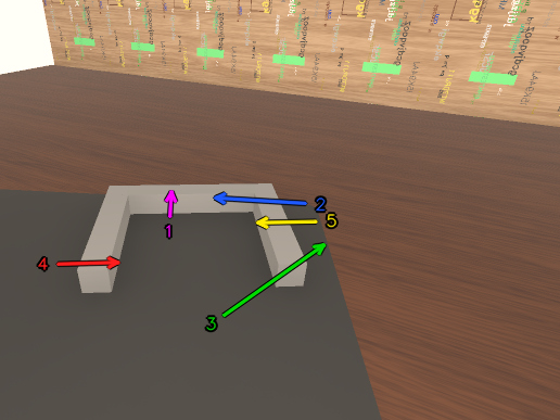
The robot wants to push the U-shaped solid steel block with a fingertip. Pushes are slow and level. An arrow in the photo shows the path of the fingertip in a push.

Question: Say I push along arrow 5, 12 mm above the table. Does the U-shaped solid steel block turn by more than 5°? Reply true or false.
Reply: false
